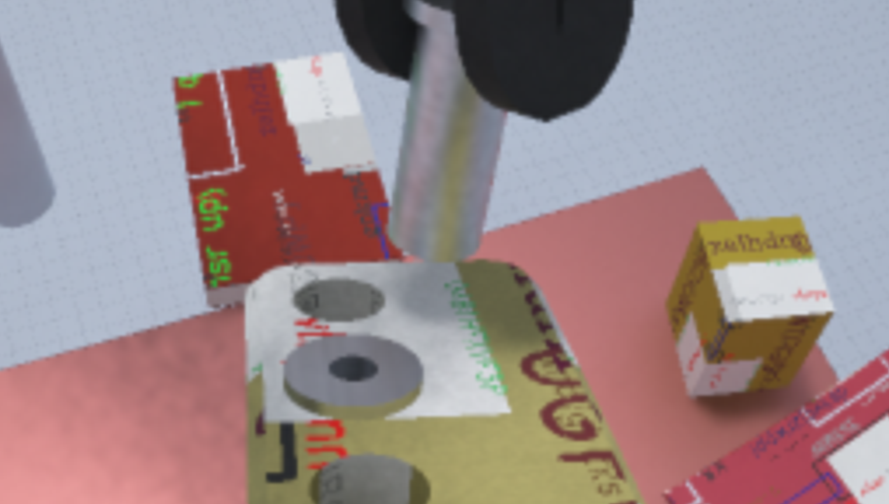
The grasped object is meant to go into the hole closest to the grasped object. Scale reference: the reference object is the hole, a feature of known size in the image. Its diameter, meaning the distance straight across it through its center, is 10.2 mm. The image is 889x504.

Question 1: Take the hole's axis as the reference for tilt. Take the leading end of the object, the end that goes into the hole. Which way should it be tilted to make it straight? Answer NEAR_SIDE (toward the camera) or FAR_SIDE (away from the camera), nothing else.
NEAR_SIDE
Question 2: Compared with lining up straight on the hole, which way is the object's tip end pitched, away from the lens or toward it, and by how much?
Away from the lens, 8°
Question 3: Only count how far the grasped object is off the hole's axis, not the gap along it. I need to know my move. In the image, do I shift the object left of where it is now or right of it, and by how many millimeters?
Left of it, 9.9 mm
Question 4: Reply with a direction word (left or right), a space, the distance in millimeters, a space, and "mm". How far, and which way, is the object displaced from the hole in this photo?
right 9.9 mm
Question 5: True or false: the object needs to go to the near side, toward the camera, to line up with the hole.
False
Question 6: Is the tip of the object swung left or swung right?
It's swung left.
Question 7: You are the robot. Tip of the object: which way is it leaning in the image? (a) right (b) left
b
